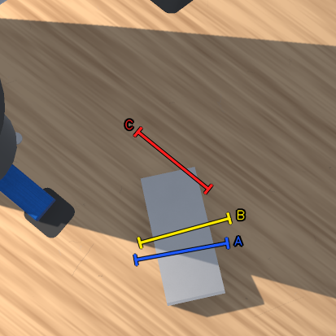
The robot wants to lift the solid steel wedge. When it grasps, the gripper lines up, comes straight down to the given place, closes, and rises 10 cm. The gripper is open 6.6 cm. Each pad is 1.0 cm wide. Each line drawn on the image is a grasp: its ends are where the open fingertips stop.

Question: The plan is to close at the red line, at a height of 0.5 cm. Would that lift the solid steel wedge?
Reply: No
